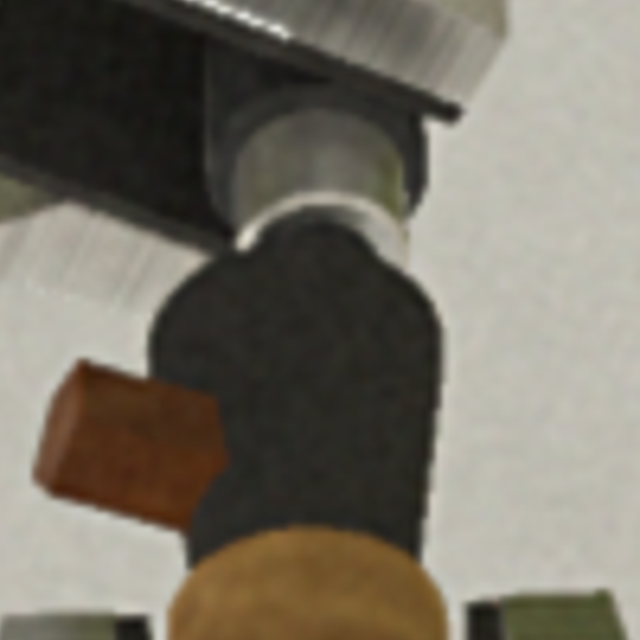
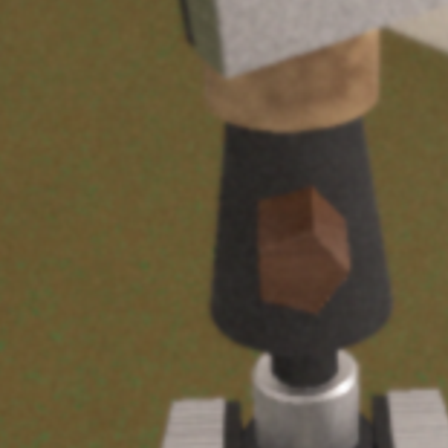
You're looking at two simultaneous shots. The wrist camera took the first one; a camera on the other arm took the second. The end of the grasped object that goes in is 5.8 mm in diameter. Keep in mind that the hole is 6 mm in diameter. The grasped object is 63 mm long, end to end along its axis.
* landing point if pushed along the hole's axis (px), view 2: x=304, y=379
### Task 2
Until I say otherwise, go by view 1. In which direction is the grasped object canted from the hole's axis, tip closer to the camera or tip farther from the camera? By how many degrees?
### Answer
0°
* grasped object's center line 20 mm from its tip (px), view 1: x=303, y=546
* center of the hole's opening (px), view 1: x=323, y=265
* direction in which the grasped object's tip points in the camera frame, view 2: [0.03, 0.85, 0.52]
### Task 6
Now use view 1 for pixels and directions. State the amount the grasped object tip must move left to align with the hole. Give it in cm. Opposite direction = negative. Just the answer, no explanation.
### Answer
-0.2
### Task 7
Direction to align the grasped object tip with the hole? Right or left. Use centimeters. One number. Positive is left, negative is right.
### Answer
-0.2
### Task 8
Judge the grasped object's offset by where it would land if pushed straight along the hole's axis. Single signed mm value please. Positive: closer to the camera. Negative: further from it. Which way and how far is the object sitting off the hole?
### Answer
1
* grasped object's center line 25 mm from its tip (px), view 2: x=292, y=97
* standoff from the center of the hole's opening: 0.1 cm
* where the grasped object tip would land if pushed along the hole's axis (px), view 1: x=292, y=255
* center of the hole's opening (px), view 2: x=304, y=367
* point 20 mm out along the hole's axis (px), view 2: x=295, y=161
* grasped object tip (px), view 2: x=304, y=366
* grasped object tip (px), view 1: x=292, y=272
